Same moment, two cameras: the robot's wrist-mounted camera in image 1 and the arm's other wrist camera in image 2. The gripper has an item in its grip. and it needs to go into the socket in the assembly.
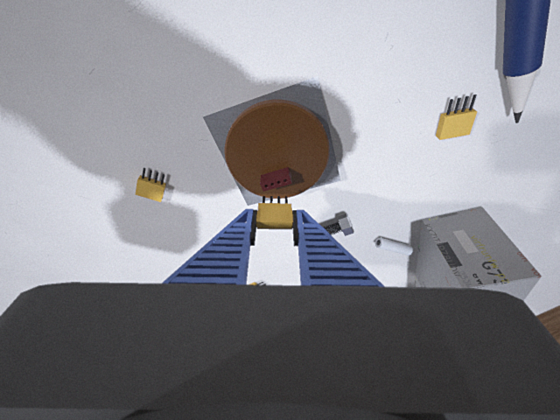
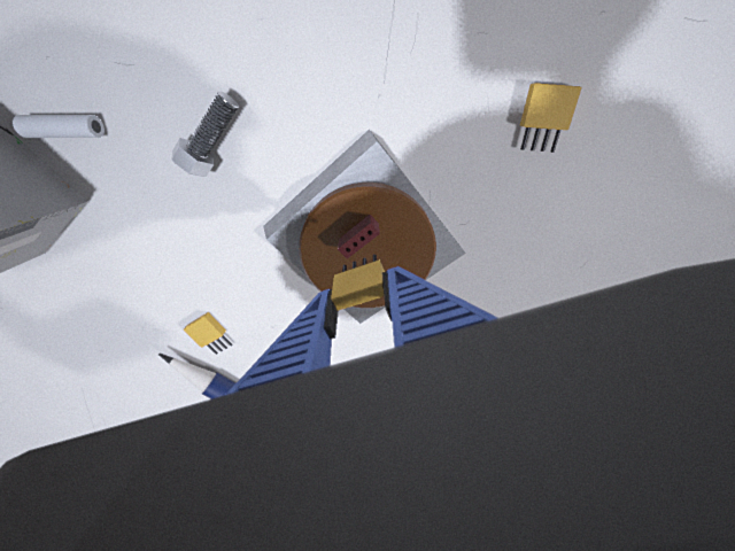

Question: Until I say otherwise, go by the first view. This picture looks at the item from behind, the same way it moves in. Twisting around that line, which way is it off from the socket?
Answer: Clockwise.

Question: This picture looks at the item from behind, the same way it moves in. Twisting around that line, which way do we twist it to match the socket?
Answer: Counterclockwise.

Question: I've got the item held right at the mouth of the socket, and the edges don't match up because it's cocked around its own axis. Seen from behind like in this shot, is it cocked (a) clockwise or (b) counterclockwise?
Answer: a

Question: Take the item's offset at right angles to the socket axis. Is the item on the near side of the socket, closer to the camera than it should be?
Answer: Yes

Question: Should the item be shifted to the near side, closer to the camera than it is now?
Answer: No

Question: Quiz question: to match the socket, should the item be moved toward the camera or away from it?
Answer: Away from it
